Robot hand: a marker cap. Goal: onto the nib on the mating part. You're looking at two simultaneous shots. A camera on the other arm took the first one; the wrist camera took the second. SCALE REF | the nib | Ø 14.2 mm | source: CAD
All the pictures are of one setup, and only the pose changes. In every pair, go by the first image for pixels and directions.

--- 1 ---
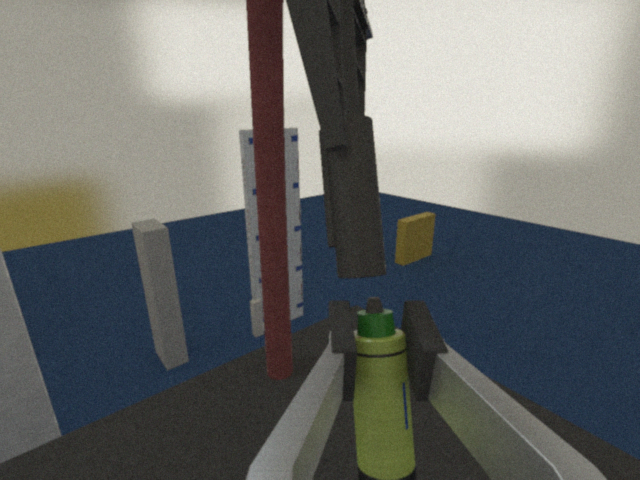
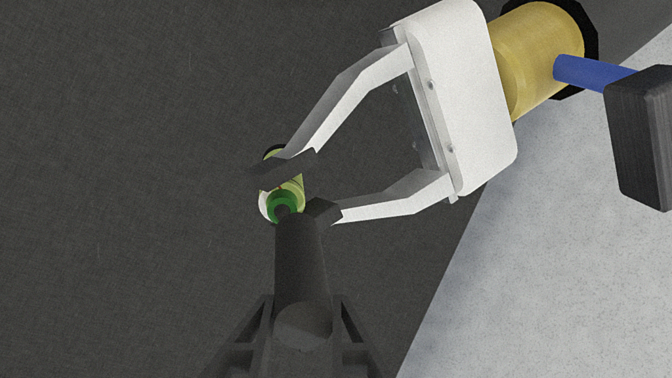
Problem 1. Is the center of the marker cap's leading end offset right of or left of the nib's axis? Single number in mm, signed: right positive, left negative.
-4
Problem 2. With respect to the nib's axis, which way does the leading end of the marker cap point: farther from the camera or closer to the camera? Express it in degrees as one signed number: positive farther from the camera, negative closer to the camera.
0
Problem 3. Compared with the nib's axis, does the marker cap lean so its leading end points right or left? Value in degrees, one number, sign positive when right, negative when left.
1
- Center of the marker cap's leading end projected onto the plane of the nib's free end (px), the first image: (363, 300)
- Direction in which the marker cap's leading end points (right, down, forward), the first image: [0.08, 1.00, -0.04]

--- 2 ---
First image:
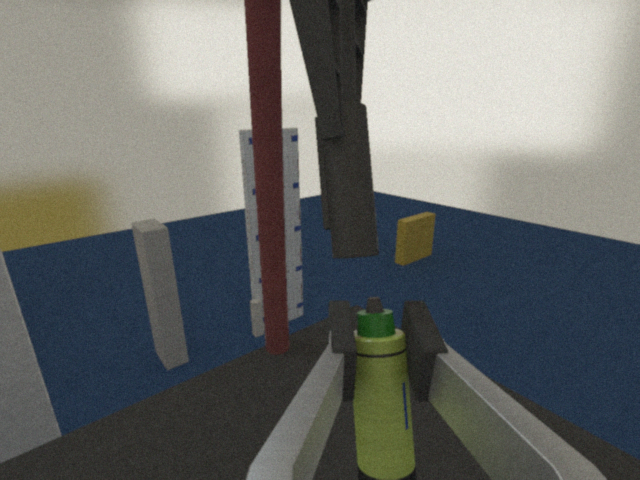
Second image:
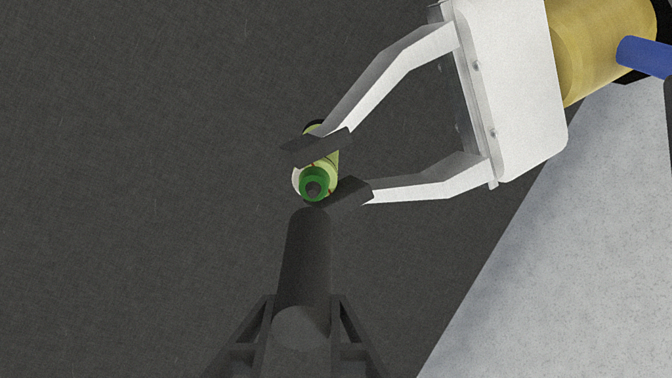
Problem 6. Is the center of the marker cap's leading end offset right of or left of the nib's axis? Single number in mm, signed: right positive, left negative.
-5
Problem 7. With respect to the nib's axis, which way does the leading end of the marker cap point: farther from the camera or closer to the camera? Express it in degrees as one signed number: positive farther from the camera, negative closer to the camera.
1
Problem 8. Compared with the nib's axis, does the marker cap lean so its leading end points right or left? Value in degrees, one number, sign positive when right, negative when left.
1
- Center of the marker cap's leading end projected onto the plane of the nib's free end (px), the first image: (358, 298)
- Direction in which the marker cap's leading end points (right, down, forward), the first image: [0.08, 1.00, -0.01]

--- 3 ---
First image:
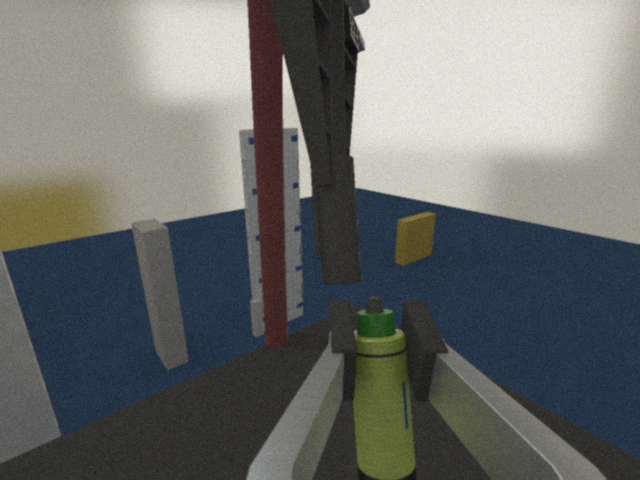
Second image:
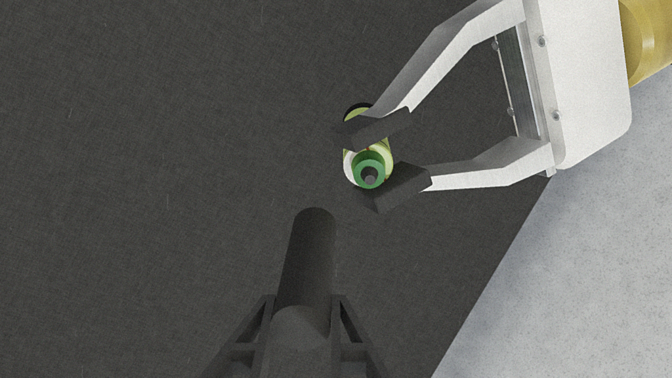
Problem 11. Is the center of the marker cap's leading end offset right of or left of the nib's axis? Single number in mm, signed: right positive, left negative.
-12
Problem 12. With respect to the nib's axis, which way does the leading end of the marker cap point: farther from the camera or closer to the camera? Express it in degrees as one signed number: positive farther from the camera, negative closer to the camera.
-1
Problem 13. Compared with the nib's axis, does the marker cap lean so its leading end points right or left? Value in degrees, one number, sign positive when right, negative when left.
-1
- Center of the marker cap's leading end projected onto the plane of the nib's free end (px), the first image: (342, 291)
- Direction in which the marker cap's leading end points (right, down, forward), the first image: [0.06, 1.00, -0.05]

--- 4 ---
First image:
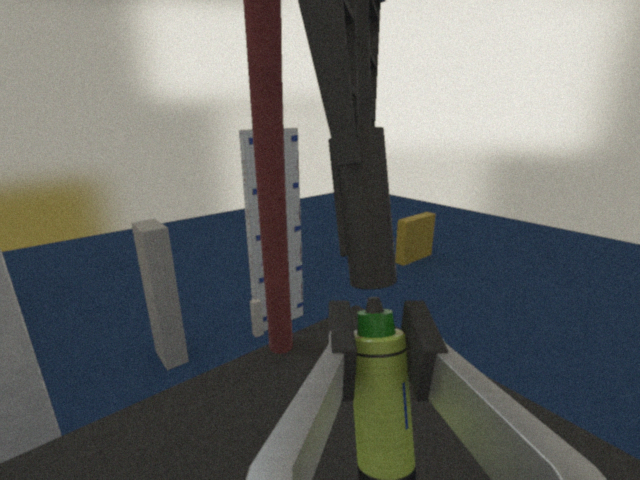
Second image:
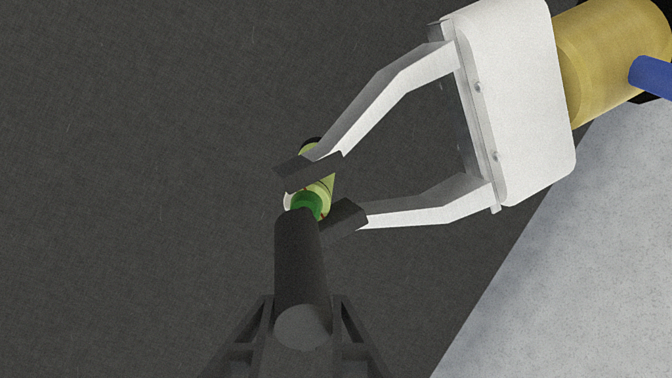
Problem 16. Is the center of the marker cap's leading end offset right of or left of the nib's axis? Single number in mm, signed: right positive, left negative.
0
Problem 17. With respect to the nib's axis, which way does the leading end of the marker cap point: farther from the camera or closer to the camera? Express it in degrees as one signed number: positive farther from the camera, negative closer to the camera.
10
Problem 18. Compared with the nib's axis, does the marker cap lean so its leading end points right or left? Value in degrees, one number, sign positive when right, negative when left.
1
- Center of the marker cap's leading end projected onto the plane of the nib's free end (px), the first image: (374, 297)
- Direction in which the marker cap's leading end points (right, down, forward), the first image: [0.11, 0.98, 0.14]

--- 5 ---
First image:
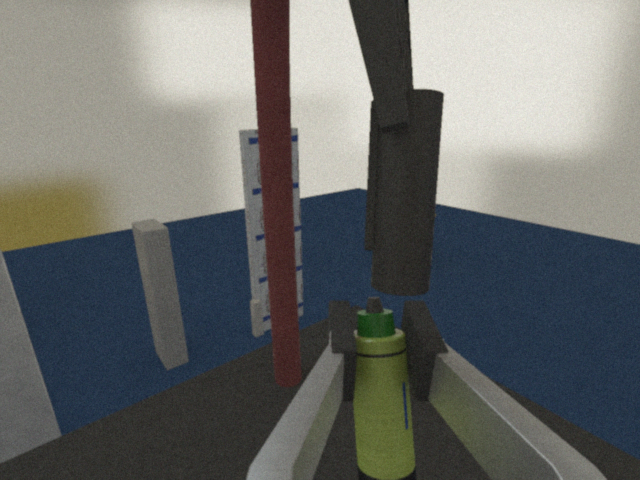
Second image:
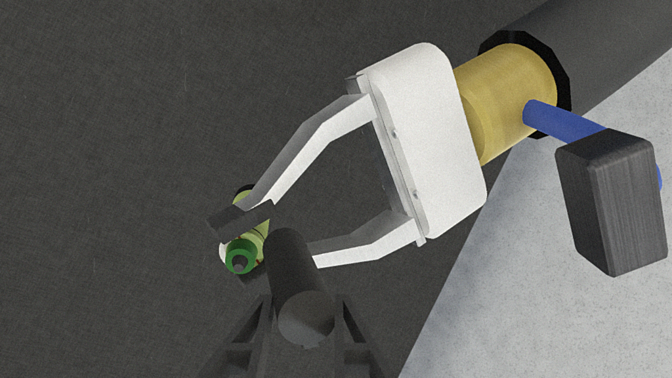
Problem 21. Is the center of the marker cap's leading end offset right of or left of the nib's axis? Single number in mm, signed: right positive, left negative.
9
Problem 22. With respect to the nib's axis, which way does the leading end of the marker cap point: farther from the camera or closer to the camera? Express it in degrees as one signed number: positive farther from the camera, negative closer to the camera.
11
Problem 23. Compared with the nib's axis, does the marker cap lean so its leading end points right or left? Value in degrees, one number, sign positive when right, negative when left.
-7
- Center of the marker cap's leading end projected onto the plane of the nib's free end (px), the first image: (401, 306)
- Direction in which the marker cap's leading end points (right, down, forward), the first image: [-0.02, 0.98, 0.17]

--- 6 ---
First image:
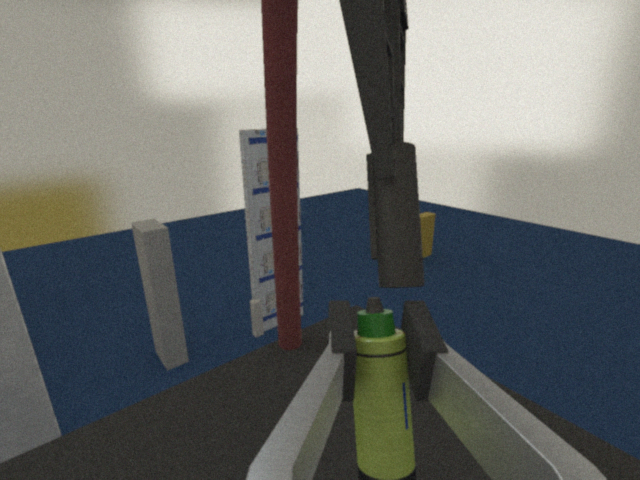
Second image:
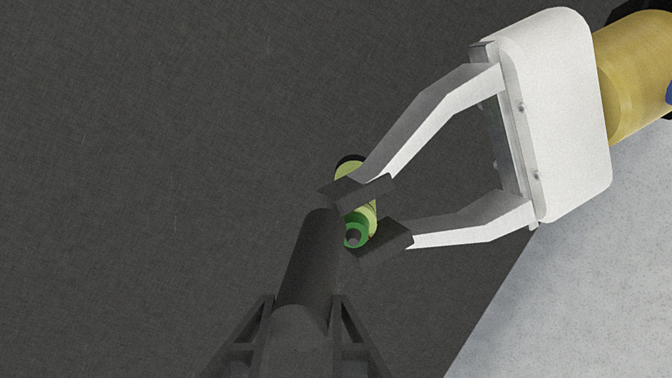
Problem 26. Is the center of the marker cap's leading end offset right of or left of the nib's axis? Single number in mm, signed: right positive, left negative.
11
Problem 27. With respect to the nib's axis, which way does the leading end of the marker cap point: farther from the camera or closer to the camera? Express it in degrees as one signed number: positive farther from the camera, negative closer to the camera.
-4
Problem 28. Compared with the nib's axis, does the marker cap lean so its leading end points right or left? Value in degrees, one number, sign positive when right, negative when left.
-1
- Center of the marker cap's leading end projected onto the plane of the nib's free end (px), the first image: (402, 293)
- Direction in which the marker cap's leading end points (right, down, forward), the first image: [0.03, 0.99, -0.10]
